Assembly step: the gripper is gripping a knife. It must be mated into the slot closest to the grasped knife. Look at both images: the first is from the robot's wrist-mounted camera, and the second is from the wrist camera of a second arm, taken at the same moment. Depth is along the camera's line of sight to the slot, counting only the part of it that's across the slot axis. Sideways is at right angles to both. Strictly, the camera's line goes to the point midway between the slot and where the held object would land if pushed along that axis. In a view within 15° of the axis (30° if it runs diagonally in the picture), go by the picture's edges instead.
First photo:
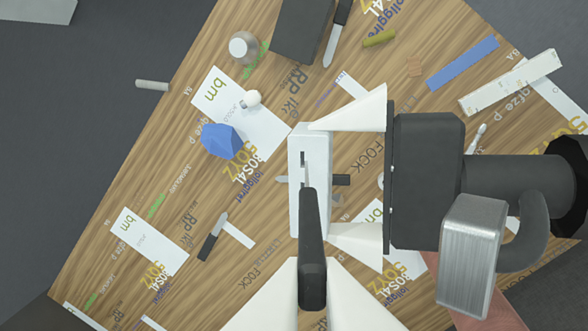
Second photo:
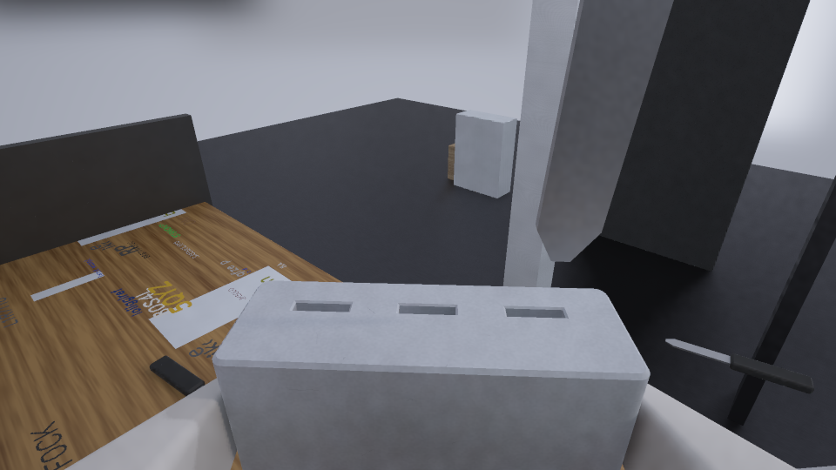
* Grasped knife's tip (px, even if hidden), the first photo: [305, 165]
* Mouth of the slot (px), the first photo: [302, 160]
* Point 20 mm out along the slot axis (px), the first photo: [297, 169]
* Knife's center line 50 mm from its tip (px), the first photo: [307, 194]
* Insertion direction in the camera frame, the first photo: [0.18, -0.34, 0.92]
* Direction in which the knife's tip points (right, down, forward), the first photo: [0.02, -0.32, 0.95]
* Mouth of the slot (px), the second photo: [535, 311]
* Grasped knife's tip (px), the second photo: [560, 260]
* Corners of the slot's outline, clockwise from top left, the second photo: [505, 306], [562, 308], [566, 317], [507, 315]
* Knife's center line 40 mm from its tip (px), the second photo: [611, 57]
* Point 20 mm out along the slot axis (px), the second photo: [546, 235]
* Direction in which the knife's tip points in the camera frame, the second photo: [-0.01, 0.80, 0.60]
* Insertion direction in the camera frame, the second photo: [0.00, 0.89, 0.46]
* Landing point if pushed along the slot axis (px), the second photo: [549, 326]
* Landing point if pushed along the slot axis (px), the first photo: [309, 157]

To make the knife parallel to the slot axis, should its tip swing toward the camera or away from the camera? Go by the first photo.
Toward

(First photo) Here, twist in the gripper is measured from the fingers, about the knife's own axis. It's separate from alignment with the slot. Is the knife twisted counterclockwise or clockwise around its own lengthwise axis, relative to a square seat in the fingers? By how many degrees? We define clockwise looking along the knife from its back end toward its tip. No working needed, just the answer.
0 degrees

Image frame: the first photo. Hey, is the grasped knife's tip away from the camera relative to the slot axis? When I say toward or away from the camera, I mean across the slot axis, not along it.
No

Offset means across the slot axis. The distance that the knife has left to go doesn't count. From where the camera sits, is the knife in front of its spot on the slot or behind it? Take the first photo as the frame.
in front

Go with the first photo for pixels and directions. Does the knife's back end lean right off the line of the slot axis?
Yes

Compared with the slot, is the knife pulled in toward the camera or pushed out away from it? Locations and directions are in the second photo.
Pulled in

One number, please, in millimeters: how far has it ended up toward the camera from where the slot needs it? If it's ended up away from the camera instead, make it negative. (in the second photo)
+5 mm
